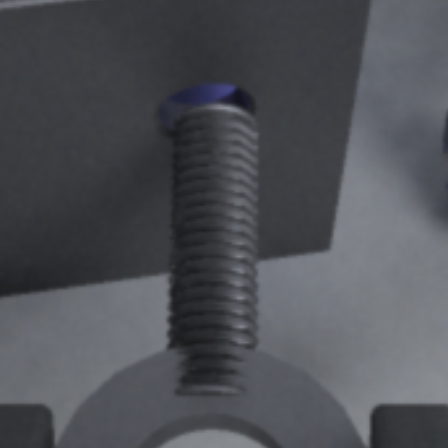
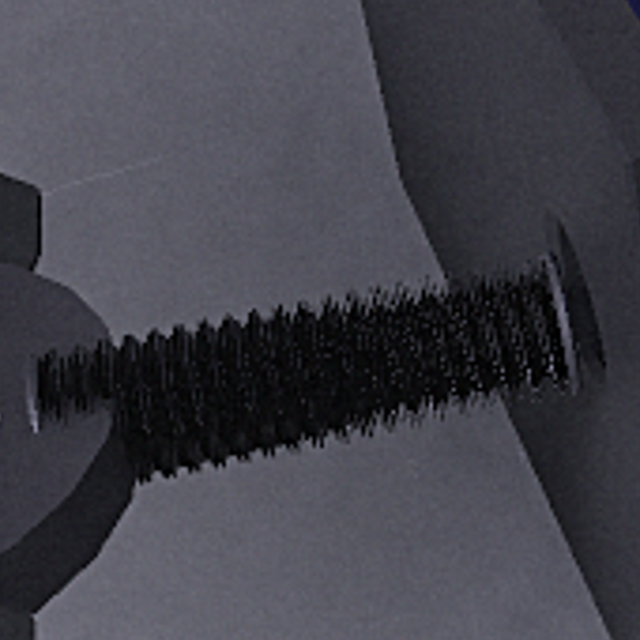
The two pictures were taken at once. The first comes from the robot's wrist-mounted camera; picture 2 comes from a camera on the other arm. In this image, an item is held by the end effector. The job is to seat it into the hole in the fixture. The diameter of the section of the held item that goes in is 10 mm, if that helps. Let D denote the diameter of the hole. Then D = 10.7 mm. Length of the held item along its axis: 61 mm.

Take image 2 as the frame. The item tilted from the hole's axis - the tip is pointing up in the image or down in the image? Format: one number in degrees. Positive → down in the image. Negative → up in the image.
6
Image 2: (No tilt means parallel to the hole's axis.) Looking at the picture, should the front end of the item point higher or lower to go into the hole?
higher
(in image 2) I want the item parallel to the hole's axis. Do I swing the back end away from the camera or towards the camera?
towards
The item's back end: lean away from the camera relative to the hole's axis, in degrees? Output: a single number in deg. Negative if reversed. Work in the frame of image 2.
7
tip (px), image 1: (215, 124)
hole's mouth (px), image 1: (204, 114)
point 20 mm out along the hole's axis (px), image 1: (230, 268)
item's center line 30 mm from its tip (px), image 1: (212, 367)
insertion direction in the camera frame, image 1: [-0.15, -0.89, 0.43]
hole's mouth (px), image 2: (574, 296)
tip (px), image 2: (569, 321)
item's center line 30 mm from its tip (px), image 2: (109, 414)
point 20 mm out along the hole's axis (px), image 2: (277, 387)
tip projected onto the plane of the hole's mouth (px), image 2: (581, 318)
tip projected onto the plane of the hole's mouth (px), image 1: (214, 117)
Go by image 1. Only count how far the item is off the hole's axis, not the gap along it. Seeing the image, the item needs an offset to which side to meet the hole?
The left
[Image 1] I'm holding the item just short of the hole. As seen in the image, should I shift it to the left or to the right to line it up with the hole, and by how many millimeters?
To the left, 1 mm
